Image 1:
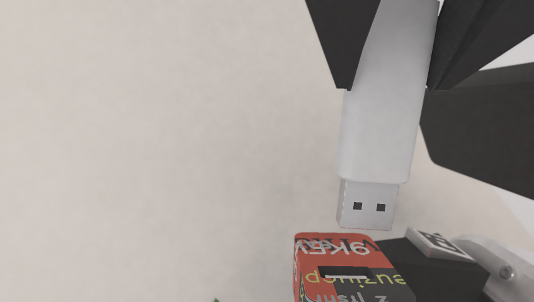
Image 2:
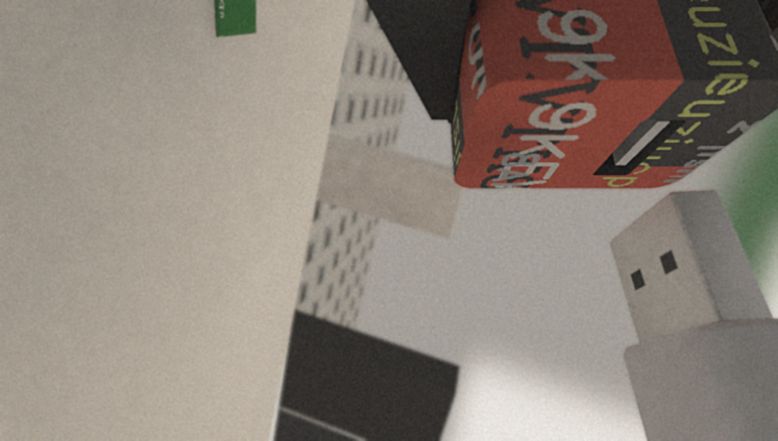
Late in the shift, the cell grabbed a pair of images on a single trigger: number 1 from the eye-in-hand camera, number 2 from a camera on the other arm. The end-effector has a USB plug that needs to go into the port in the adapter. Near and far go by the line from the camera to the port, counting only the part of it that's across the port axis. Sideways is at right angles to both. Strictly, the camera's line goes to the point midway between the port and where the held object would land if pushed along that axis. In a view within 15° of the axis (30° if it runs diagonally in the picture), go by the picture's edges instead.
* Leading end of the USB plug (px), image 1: [362, 225]
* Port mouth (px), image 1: [345, 272]
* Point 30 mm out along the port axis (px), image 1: [353, 145]
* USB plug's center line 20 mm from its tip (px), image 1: [375, 142]
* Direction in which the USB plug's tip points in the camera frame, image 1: [-0.07, 0.98, 0.21]
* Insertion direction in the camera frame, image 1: [-0.02, 0.99, 0.16]
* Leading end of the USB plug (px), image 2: [656, 218]
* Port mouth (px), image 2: [634, 150]
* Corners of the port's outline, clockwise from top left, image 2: [642, 120], [688, 120], [627, 175], [591, 175]
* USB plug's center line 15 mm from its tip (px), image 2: [710, 370]
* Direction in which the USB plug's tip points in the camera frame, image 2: [-0.05, -0.90, 0.43]
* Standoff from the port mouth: 10.7 mm
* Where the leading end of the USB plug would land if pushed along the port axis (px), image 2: [633, 131]
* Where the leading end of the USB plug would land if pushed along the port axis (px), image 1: [359, 266]
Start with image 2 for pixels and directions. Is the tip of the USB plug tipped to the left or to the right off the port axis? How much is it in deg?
4.0 deg left
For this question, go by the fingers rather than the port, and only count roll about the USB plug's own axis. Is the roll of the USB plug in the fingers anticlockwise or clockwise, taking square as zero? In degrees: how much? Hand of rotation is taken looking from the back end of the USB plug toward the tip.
0.1 deg clockwise
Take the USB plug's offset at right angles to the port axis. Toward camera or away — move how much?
4.7 mm away from the camera.
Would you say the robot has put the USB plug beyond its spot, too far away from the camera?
No
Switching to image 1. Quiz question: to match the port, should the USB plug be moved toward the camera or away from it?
Toward it
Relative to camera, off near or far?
Far
